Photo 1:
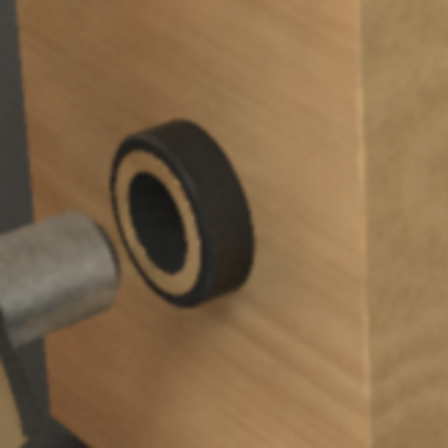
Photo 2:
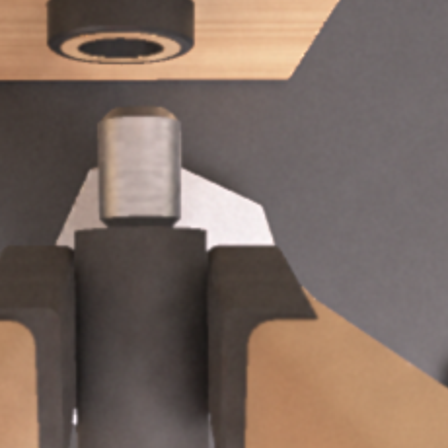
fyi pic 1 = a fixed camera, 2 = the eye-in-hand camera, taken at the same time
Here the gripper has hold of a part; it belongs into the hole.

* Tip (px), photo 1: [100, 255]
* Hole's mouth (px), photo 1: [157, 222]
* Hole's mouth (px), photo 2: [120, 48]
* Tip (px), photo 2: [138, 111]
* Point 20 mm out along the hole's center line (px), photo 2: [121, 219]
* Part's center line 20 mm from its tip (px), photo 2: [140, 282]
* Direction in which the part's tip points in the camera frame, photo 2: [-0.01, -1.00, -0.04]
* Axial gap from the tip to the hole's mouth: 7.3 mm
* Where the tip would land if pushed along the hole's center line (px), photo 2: [138, 48]
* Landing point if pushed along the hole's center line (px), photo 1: [170, 230]
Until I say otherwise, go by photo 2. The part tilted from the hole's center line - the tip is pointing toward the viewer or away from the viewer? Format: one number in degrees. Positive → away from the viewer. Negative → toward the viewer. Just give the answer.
0
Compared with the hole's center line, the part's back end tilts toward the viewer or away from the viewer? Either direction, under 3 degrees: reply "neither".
neither
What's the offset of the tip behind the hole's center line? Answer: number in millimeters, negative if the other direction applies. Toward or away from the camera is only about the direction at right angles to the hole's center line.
-0.1
